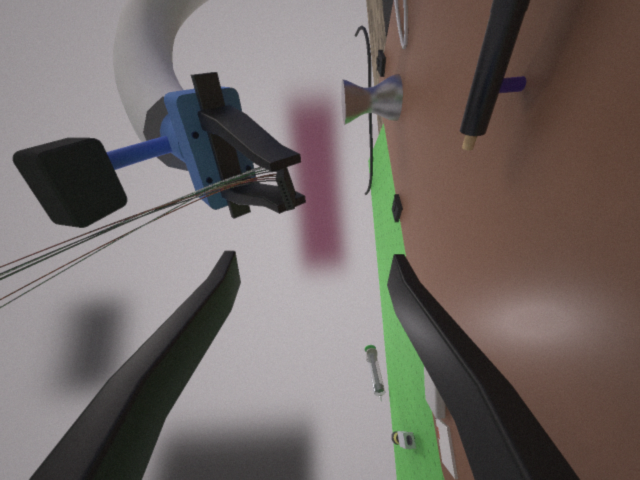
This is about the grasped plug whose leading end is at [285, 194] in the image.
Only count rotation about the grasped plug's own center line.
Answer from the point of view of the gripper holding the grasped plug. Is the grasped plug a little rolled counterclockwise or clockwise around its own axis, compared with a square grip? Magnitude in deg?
10° clockwise
